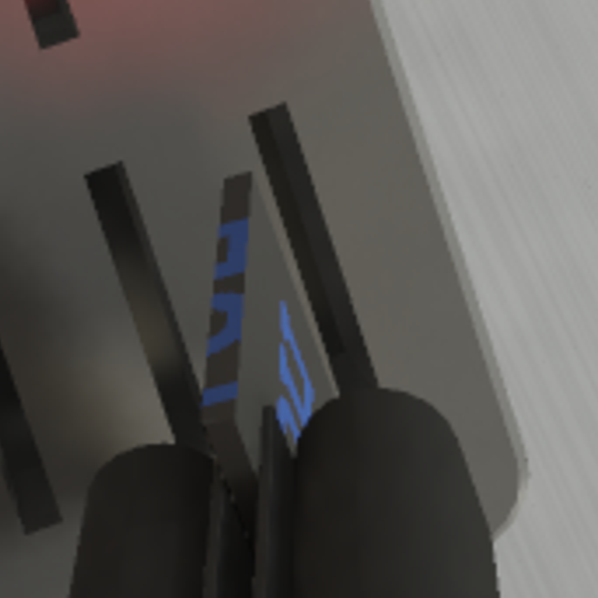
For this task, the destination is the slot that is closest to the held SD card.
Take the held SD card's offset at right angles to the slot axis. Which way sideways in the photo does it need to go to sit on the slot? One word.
right
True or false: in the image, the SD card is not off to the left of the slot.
False
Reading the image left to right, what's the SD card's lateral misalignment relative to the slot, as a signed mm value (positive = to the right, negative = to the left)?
-4 mm
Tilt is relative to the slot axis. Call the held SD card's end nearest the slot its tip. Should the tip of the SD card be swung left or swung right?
It should be swung left.
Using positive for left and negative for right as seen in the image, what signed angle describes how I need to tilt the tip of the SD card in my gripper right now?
13°
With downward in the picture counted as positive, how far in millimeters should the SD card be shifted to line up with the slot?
-1 mm
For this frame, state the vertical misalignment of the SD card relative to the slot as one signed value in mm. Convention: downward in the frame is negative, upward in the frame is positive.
-1 mm
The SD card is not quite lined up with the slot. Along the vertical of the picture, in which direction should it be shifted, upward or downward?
Upward
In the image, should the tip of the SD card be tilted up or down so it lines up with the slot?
down
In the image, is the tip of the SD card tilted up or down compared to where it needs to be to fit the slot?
up
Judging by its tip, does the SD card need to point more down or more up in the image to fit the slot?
down
